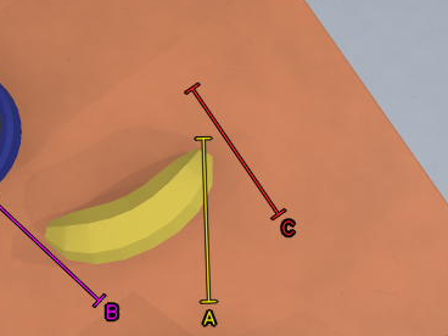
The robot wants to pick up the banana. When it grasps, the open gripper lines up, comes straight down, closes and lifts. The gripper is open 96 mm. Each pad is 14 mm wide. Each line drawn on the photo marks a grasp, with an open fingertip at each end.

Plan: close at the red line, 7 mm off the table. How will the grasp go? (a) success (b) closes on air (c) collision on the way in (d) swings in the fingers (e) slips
b
